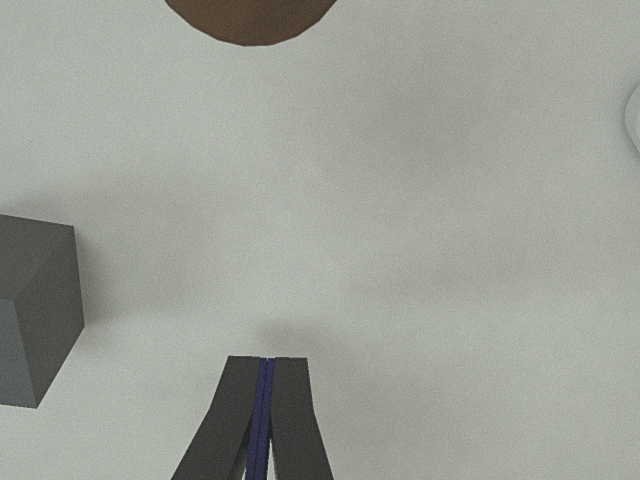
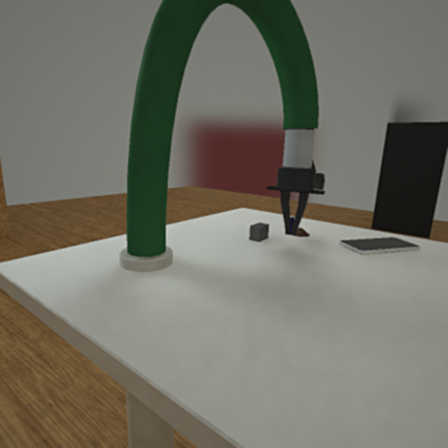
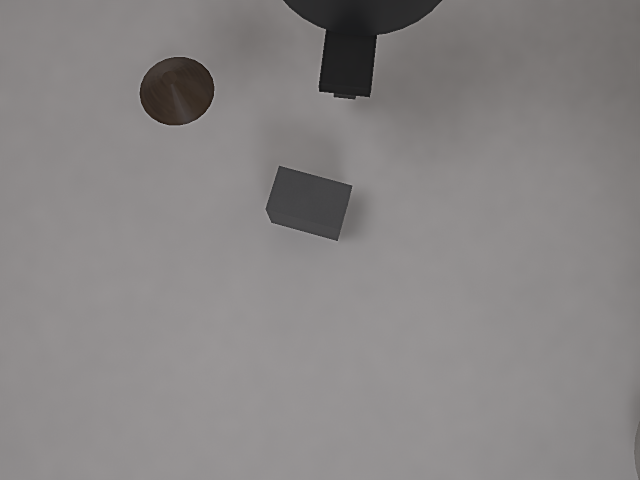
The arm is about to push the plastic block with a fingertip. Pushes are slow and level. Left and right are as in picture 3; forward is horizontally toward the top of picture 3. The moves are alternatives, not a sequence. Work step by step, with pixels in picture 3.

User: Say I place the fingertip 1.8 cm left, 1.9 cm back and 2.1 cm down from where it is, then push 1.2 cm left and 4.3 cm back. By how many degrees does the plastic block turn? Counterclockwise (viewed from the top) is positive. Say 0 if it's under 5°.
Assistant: Center of mass: (309, 205)
Path: (316, 126) to (296, 193)
Looking along the push, its line passes 1.1 cm right of the center of mass.
Pushing on the right turns it counterclockwise.
Answer: 32

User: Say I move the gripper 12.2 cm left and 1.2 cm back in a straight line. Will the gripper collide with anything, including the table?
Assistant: Path of the gripper's tip: (346, 80) to (135, 99)
Height above the table: 2.6 cm to 2.6 cm
Nothing is in the way.
Answer: No.
